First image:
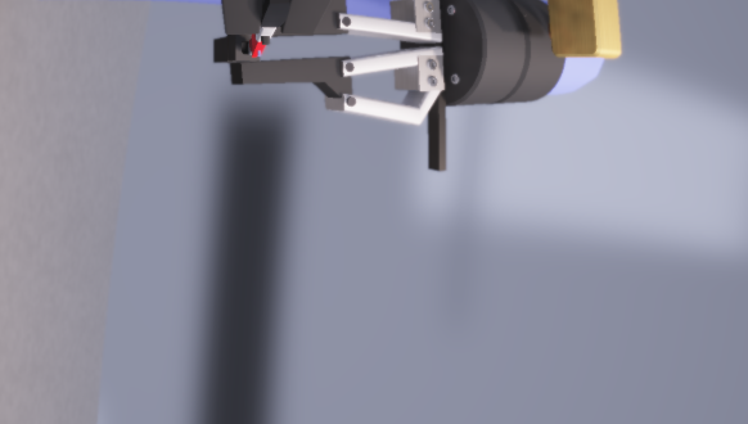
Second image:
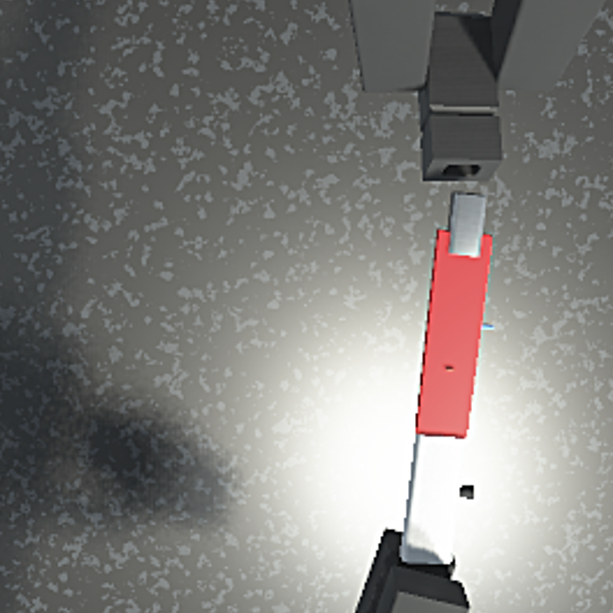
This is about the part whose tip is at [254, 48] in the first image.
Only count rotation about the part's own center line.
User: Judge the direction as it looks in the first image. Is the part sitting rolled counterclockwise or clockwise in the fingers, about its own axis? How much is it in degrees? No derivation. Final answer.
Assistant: 0°
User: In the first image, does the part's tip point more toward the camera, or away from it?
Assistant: Away
